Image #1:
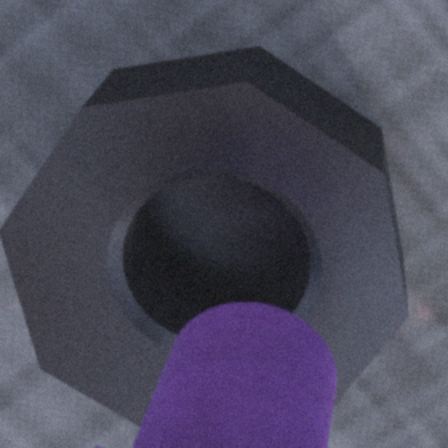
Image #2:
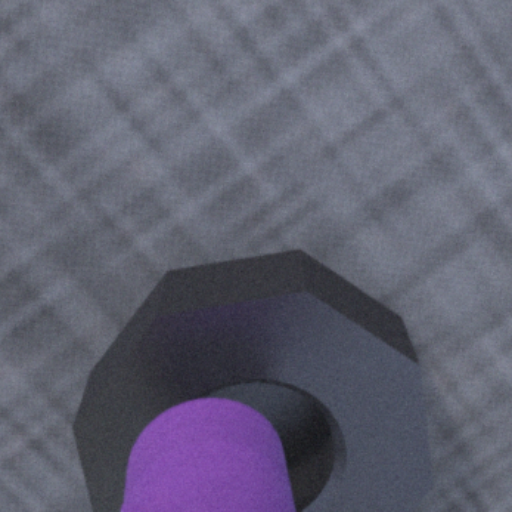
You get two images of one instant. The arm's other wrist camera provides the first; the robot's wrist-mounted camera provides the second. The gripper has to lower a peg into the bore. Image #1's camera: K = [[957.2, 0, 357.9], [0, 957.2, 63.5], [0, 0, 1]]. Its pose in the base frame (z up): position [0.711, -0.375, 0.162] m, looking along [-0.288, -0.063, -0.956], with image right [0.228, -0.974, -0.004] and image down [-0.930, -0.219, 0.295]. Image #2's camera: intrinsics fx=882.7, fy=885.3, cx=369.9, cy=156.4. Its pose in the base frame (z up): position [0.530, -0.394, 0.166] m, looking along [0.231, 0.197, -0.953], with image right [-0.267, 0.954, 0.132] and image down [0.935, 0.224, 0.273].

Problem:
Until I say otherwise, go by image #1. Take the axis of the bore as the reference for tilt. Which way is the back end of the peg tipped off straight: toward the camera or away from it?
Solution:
The back end is tipped away from the camera.
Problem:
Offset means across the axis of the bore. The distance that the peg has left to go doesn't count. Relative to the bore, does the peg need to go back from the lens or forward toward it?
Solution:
Forward toward the lens, 7.4 mm.
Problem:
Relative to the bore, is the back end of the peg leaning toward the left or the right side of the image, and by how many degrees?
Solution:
Toward the left side, 2.9 degrees
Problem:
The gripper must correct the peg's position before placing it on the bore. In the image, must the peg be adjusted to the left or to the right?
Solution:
To the left
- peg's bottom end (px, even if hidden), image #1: (254,367)
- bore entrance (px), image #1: (214,268)
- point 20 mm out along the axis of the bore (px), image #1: (194,337)
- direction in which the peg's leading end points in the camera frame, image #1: [0.07, -0.35, 0.93]
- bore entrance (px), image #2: (252,463)
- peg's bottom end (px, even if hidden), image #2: (206,465)
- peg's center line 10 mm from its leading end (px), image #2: (208,499)
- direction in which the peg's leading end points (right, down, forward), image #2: [-0.20, -0.21, 0.96]
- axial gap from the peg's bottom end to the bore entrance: 13.6 mm
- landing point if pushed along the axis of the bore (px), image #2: (210,420)
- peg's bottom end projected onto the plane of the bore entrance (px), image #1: (263,319)
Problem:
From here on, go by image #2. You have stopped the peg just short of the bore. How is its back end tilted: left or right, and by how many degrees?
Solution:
Right, 3.8°
